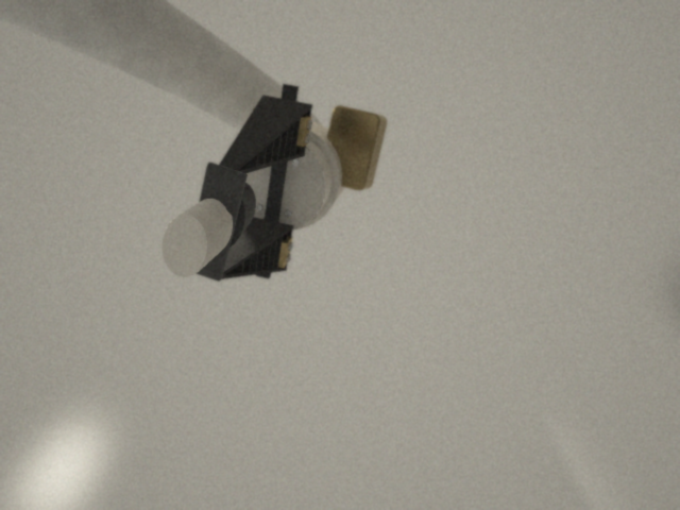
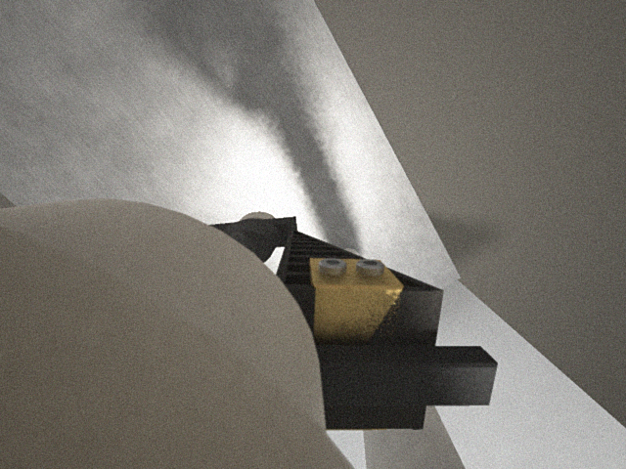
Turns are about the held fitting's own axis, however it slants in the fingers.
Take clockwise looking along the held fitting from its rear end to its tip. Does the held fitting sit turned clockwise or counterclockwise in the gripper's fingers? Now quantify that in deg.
counterclockwise, 7°
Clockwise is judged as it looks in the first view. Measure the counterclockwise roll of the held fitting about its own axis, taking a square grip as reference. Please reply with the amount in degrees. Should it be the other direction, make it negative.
-7
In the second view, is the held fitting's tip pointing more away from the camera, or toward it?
away
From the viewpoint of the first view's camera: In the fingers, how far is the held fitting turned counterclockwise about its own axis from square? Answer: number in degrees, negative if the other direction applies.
-7
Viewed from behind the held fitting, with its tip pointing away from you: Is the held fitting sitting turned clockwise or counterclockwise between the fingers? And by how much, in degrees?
counterclockwise, 7°
